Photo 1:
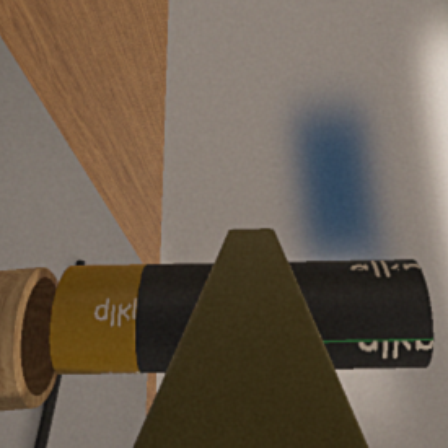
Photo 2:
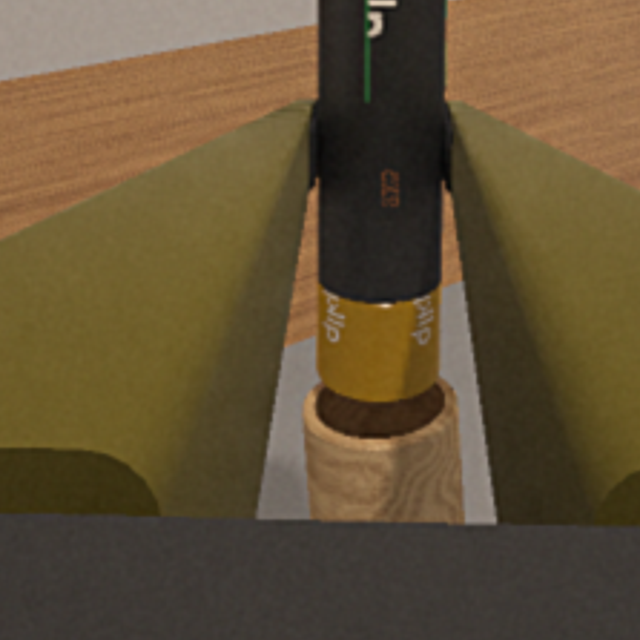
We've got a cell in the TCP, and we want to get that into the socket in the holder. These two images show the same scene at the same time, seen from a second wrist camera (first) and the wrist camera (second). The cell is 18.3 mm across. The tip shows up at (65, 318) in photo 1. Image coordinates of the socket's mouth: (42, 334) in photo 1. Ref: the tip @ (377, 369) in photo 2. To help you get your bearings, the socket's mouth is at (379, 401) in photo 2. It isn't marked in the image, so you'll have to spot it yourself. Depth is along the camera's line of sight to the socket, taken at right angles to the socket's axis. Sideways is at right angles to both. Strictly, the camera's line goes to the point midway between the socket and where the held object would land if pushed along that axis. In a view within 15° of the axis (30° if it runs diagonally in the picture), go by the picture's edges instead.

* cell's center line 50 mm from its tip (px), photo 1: (338, 313)
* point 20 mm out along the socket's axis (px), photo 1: (155, 324)
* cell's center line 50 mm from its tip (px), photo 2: (381, 37)
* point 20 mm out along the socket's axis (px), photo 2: (371, 269)
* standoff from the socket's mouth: 3.0 mm
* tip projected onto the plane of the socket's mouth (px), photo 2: (379, 388)
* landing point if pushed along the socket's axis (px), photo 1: (49, 319)
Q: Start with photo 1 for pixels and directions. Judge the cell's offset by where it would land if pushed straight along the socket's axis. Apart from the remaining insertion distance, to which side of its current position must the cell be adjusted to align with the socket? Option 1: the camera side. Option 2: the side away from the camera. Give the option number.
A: 1
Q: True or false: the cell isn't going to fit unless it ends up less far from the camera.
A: True
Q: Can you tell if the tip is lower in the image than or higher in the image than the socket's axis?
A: higher
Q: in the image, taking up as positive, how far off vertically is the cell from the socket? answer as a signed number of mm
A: +2.3 mm
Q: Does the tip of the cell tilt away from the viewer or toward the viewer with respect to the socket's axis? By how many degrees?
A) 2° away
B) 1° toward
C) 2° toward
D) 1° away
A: C
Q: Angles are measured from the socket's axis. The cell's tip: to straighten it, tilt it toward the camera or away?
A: Away, by 2°.
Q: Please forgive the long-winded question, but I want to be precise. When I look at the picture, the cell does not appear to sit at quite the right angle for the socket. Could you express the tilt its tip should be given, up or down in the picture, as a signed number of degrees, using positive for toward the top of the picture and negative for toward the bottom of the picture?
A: -4°
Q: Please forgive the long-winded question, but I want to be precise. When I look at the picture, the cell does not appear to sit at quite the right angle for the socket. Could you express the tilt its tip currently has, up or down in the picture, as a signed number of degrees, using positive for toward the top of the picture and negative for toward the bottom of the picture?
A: +4°
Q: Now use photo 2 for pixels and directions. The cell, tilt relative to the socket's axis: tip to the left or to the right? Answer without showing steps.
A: left
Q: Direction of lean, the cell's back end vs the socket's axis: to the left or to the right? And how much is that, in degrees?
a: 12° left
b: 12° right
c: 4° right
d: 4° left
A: c
